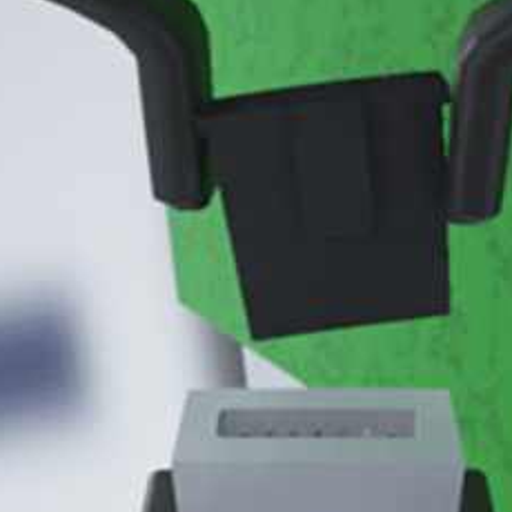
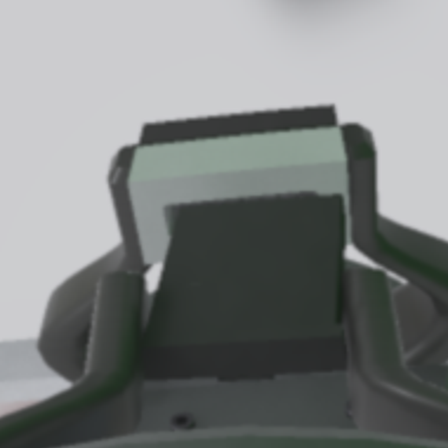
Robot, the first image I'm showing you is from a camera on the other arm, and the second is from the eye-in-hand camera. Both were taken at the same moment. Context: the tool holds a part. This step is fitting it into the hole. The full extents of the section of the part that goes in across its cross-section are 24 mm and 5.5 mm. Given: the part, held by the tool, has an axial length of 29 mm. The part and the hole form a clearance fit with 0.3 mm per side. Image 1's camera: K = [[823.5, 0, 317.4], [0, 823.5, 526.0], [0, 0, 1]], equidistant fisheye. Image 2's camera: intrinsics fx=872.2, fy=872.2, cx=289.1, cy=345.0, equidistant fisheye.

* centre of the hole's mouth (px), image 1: [317, 422]
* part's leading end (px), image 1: [349, 316]
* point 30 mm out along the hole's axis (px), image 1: [317, 186]
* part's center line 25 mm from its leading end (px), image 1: [325, 123]
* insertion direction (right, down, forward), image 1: [0.00, 0.74, 0.67]
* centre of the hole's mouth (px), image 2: [241, 213]
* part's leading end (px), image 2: [262, 214]
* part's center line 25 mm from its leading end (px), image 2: [242, 337]
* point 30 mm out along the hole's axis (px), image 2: [240, 329]
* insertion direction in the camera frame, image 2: [-0.04, -0.63, 0.78]
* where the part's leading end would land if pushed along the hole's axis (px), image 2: [261, 177]
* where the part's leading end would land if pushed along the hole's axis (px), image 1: [347, 395]
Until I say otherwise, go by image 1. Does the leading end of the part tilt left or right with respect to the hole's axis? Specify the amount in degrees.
right, 6.8°
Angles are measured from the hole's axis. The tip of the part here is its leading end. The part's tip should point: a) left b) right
a
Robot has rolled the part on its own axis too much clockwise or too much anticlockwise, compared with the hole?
anticlockwise
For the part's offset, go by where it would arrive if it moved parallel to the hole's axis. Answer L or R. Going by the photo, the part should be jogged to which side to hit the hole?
L
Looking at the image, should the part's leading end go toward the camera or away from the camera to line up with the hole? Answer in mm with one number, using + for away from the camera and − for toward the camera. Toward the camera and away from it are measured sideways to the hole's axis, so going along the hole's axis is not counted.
-6.3
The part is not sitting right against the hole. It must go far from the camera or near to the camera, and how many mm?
Near to the camera, by 6.3 mm.
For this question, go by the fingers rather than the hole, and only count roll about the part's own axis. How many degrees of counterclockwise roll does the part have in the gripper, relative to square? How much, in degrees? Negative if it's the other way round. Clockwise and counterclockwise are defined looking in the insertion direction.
10.3
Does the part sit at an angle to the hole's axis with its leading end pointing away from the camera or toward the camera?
away
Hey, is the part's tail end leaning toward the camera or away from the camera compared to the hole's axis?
toward
